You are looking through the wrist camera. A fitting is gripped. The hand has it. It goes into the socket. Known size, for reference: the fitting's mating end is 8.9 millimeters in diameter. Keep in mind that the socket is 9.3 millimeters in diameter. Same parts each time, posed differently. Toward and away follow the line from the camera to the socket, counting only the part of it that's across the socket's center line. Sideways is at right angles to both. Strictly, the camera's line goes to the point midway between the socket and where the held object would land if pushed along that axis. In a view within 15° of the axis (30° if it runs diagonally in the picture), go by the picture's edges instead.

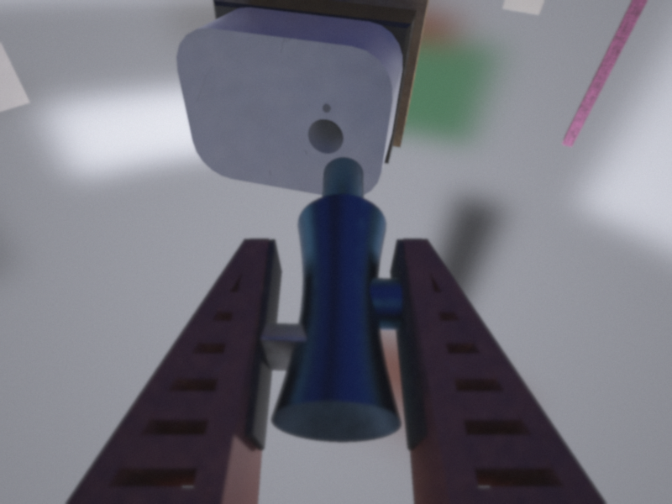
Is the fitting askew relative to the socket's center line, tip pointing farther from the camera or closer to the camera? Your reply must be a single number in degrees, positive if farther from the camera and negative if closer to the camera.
-2

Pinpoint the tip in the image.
(343, 172)

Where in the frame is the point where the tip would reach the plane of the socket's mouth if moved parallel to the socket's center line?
(356, 141)

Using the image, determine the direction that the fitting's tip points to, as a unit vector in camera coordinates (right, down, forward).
[0.03, -0.76, 0.65]

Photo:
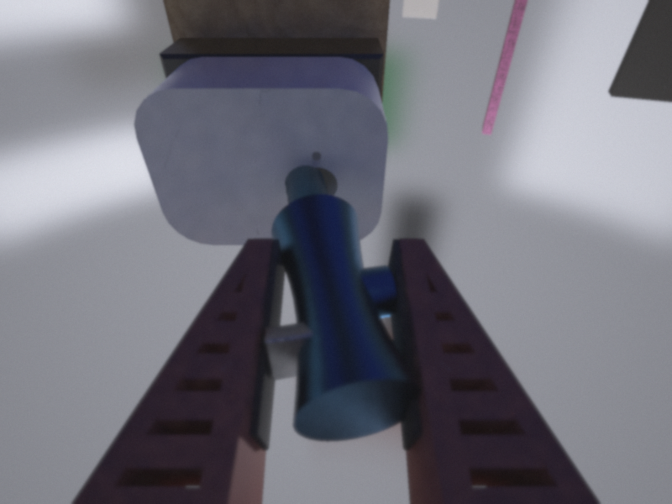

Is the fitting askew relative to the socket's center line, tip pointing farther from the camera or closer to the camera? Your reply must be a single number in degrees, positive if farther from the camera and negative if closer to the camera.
-2

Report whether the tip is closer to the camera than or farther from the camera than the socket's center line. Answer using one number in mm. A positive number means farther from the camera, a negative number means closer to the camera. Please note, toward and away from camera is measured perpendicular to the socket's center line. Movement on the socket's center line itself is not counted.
-1.3

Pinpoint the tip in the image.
(304, 181)

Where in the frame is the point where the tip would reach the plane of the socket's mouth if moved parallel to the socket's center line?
(304, 179)

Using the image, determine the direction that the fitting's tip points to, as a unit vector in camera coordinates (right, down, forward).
[-0.19, -0.69, 0.70]

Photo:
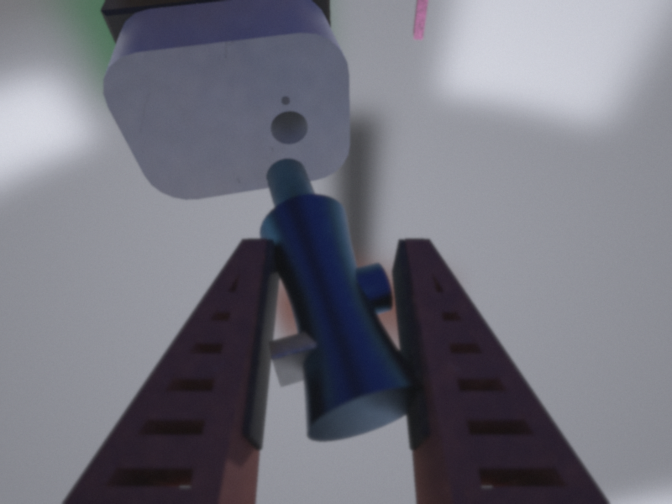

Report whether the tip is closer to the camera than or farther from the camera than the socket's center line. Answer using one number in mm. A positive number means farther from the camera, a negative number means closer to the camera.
0.0

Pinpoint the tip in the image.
(285, 174)

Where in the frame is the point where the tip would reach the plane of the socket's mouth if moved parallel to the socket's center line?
(277, 130)

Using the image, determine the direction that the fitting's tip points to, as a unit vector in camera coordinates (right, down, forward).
[-0.29, -0.74, 0.61]

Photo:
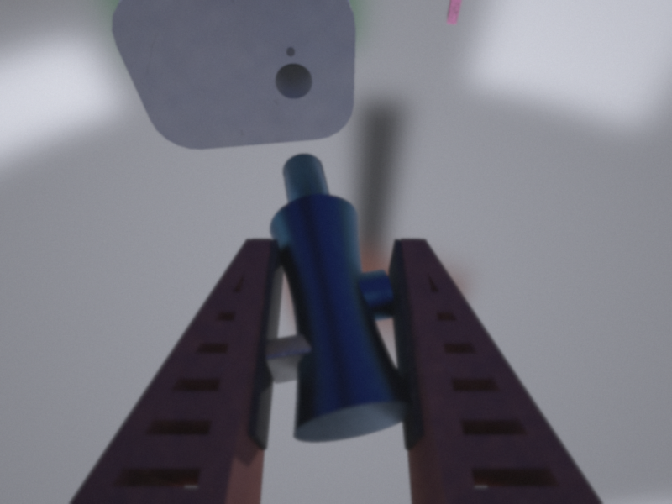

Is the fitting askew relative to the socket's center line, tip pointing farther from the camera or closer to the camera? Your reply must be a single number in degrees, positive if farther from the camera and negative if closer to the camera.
0

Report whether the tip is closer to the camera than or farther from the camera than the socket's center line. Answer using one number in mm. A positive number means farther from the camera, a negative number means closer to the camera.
5.1

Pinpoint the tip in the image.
(302, 168)

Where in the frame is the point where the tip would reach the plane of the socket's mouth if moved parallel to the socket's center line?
(295, 100)

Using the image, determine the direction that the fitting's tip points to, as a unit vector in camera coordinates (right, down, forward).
[-0.19, -0.78, 0.59]

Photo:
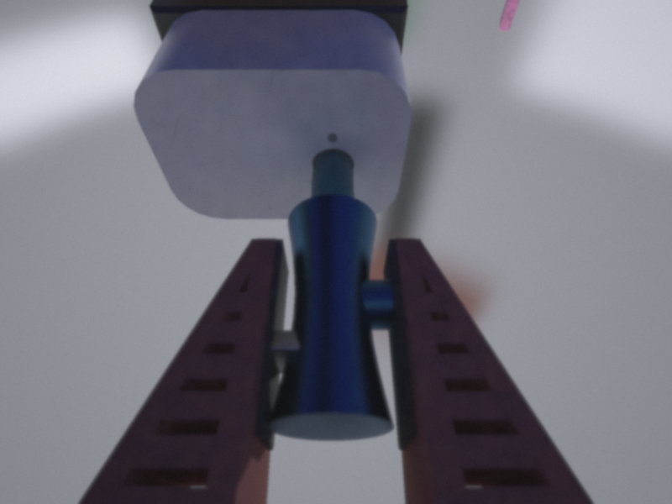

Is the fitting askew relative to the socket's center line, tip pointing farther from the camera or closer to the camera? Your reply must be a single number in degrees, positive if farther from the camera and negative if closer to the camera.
0

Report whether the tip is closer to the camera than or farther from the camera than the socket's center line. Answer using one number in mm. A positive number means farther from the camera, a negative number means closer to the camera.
0.0

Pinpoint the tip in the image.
(332, 165)

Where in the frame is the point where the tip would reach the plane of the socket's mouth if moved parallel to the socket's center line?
(332, 165)

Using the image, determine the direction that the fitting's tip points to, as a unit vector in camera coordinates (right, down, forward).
[0.00, -0.81, 0.59]
